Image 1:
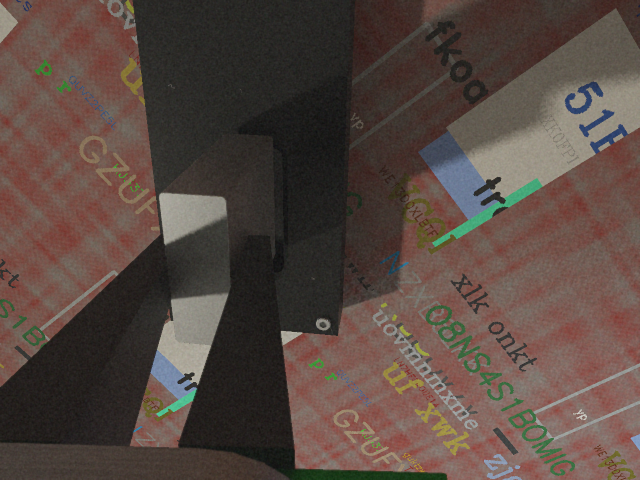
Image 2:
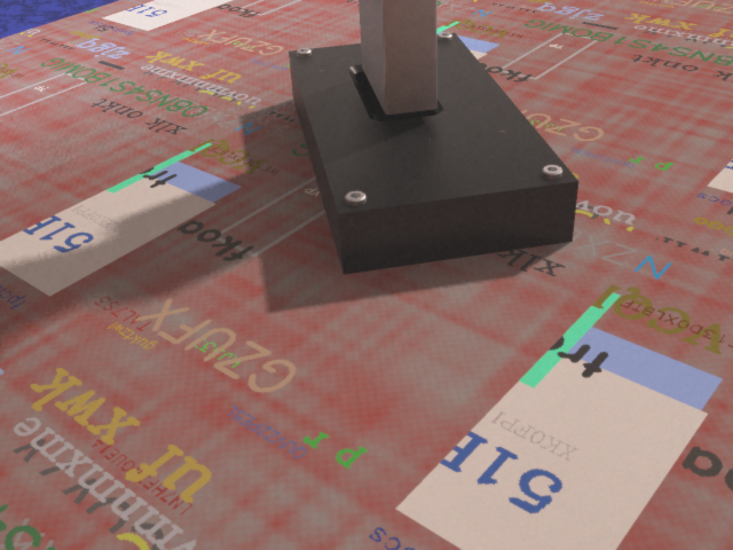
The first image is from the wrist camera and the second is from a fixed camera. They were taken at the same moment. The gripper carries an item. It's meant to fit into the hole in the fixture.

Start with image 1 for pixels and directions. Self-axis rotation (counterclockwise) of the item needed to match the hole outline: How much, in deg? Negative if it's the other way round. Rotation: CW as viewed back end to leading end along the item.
0
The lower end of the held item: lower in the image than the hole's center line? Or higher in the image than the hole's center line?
higher
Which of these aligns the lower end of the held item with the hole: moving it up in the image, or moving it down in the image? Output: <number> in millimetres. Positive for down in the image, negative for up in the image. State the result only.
8
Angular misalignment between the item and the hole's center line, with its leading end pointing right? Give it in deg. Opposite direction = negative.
0
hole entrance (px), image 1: (253, 214)
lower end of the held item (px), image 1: (250, 197)
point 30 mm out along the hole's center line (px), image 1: (229, 253)
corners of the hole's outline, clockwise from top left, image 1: (220, 147), (281, 150), (282, 275), (228, 271)
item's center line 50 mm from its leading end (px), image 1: (203, 268)
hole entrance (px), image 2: (393, 88)
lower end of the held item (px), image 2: (397, 86)
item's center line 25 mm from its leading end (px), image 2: (395, 10)
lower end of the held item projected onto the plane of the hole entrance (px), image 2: (397, 97)
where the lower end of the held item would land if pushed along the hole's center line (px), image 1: (252, 193)
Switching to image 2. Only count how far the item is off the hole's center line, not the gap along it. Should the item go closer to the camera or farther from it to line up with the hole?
Farther
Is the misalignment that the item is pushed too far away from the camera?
No
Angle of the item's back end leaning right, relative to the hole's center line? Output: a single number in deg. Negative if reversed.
0
